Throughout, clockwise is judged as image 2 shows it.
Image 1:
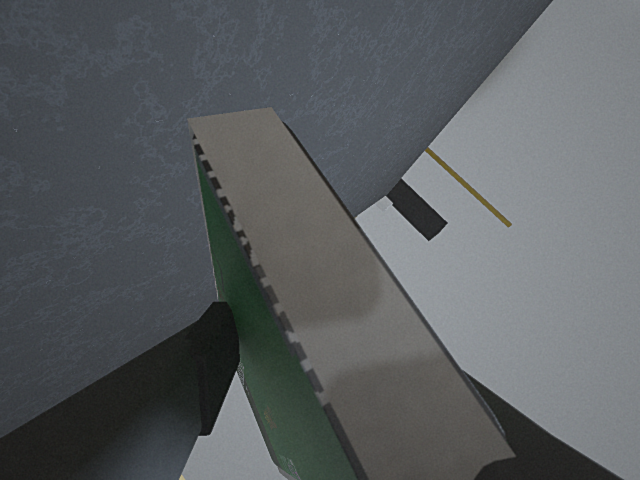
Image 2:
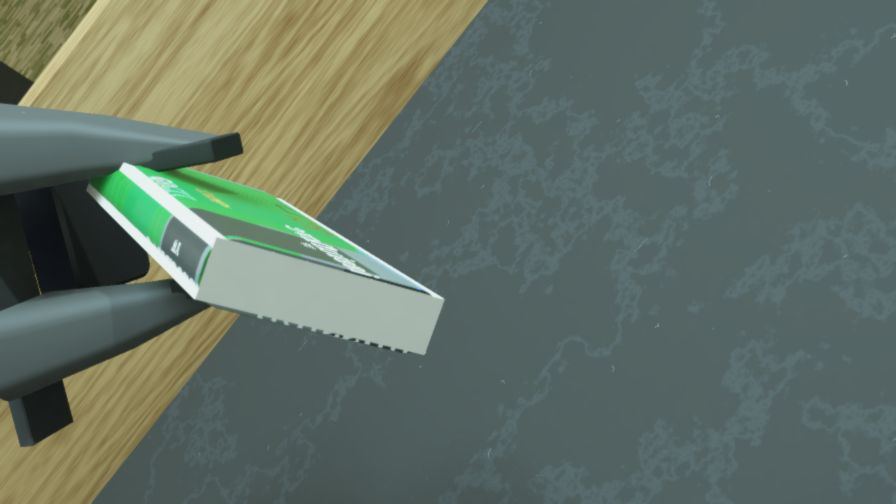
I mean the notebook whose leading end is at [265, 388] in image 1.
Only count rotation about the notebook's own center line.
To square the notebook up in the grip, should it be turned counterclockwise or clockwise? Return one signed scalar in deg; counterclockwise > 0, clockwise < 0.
29
